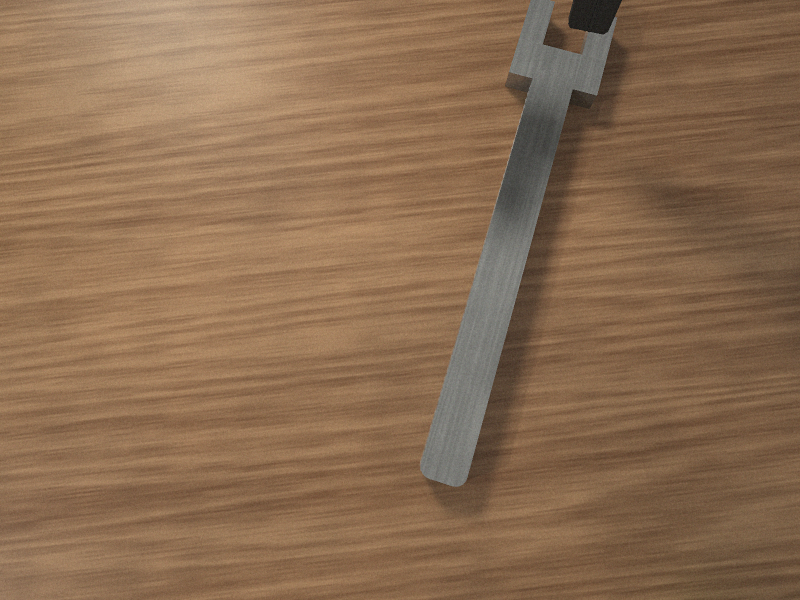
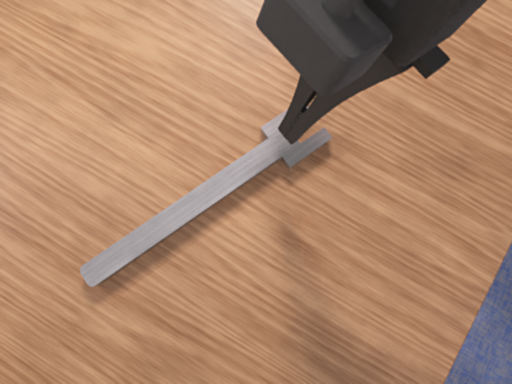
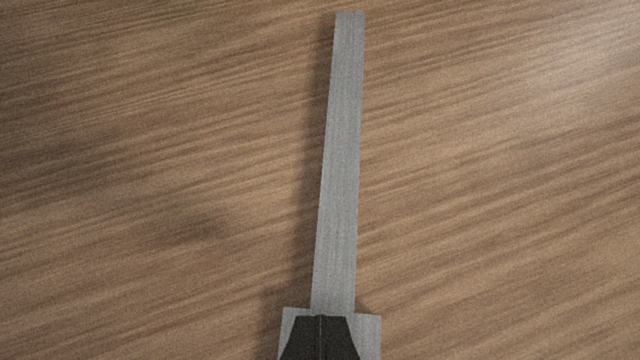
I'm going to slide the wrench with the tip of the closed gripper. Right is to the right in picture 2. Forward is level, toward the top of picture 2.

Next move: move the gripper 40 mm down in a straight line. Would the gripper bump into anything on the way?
Yes
